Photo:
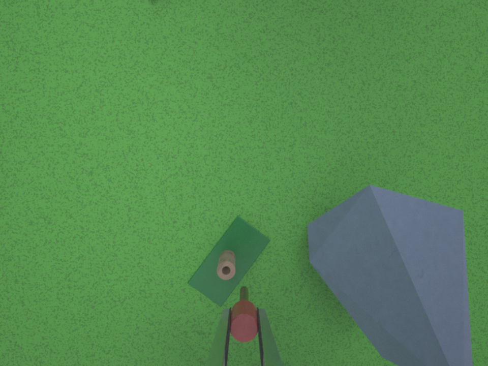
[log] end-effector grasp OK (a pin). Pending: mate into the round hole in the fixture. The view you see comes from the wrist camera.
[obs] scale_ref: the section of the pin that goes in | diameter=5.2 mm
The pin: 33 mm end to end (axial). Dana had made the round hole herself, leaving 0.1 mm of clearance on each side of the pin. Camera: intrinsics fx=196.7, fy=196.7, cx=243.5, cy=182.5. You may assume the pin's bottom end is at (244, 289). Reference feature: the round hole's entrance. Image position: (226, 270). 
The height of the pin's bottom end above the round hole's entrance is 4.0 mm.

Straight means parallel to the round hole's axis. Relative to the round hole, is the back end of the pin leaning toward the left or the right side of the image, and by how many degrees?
Toward the left side, 2.8 degrees
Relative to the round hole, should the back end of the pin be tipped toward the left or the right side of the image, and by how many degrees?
Toward the right side, 2.8 degrees
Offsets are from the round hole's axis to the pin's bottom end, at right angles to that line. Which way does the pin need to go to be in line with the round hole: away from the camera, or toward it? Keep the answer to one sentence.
It needs to go toward the camera.
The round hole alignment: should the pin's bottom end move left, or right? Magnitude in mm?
left, 11.3 mm
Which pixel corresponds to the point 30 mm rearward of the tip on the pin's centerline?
(243, 324)
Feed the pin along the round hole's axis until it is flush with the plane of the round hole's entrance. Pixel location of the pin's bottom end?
(243, 286)
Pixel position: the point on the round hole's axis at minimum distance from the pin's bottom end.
(225, 273)
